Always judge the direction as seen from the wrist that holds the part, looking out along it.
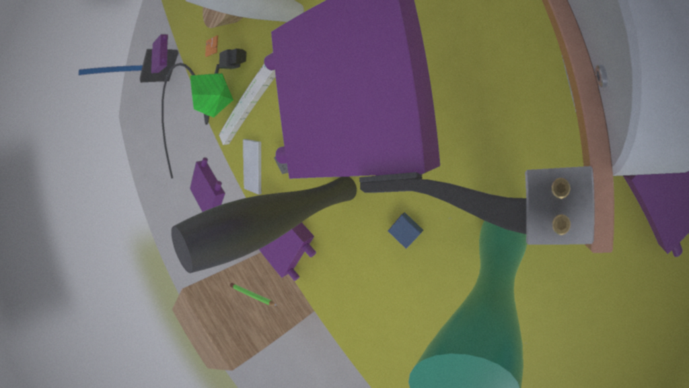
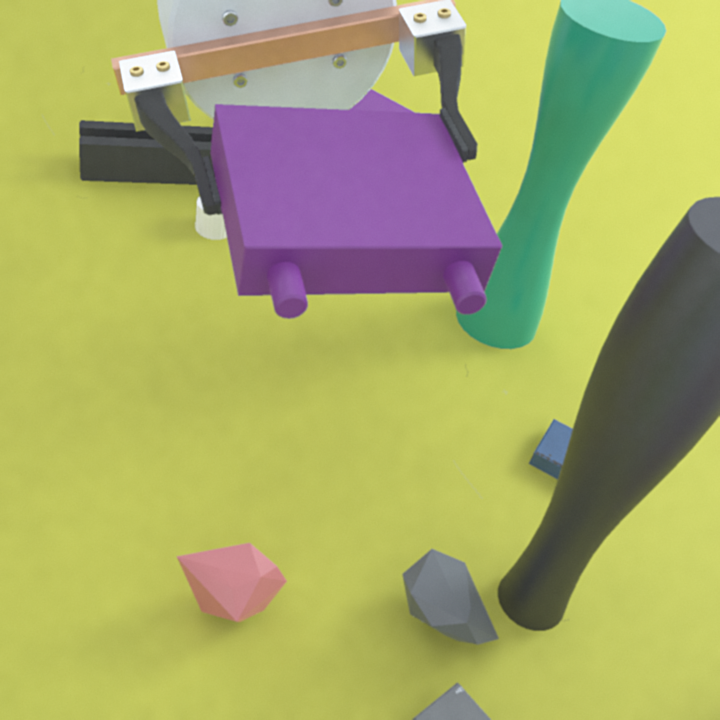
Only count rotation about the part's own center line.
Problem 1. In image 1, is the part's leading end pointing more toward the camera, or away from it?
away

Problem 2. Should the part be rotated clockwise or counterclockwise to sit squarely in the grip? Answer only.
clockwise
